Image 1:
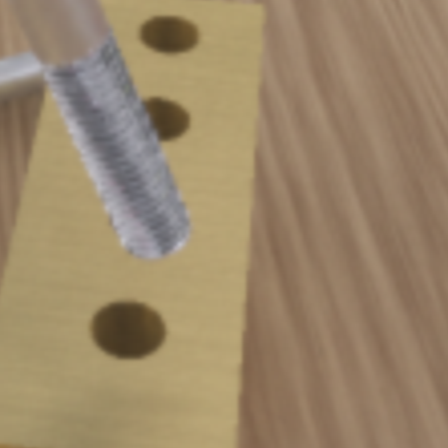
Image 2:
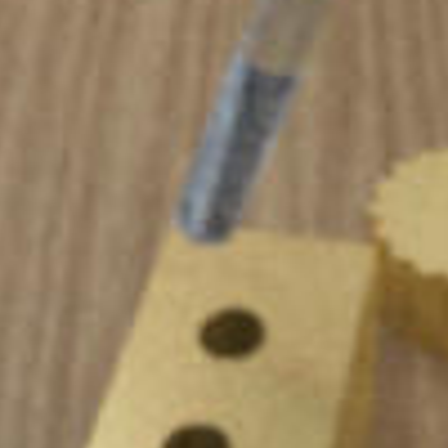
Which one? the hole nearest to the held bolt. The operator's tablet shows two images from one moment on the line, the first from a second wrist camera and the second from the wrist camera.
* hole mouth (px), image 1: (128, 329)
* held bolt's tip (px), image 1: (158, 234)
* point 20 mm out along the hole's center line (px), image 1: (139, 216)
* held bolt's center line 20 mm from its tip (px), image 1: (101, 106)
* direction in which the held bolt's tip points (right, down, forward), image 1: [0.36, 0.61, 0.71]
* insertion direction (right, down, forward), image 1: [-0.01, 0.65, 0.76]
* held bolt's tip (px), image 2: (203, 224)
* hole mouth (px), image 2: (232, 333)
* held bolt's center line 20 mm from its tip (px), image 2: (249, 111)
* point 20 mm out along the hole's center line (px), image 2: (216, 233)
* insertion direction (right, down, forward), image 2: [-0.01, 0.65, 0.76]
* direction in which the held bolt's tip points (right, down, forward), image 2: [-0.37, 0.60, 0.71]
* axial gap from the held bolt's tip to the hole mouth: 19 mm
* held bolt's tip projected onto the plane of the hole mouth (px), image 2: (219, 321)
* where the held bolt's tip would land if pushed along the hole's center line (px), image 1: (145, 343)
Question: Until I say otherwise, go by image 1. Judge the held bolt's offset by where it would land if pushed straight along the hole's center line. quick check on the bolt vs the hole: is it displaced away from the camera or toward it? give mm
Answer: toward the camera, 2 mm
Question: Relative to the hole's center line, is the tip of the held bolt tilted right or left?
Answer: right
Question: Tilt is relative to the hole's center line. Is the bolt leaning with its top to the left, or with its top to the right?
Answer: Top to the left
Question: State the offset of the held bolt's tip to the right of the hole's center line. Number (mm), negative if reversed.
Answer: 2
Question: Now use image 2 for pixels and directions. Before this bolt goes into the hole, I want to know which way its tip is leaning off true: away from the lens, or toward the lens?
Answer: Away from the lens
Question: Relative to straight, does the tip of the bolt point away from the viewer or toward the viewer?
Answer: away
